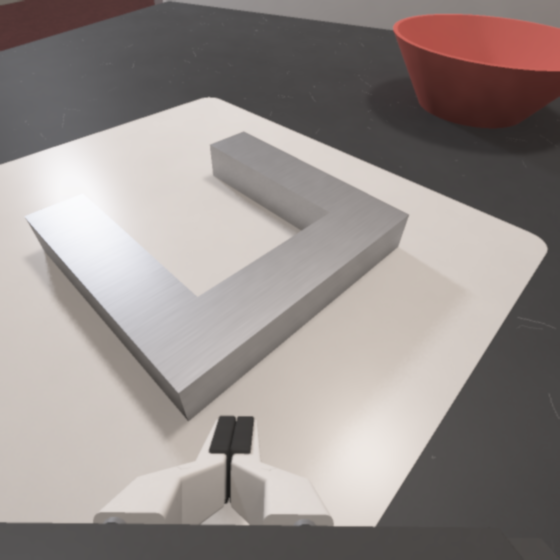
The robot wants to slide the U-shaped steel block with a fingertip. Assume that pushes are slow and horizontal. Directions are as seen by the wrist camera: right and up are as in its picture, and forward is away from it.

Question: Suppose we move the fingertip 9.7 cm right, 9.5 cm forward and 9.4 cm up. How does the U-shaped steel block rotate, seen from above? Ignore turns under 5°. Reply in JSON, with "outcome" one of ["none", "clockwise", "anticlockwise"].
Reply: {"outcome": "none"}

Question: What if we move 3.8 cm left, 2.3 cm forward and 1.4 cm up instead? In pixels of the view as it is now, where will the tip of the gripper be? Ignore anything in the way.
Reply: (141, 375)

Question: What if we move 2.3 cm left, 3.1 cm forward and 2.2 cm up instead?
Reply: (187, 350)

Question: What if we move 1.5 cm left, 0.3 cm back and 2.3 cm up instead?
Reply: (187, 368)
